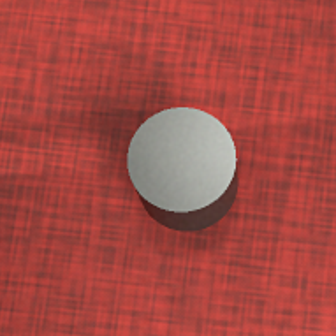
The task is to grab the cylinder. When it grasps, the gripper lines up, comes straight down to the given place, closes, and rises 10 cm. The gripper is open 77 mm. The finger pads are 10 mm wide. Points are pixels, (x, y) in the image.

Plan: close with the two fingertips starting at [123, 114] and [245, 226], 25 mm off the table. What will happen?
It's held firmly, and lifts cleanly.
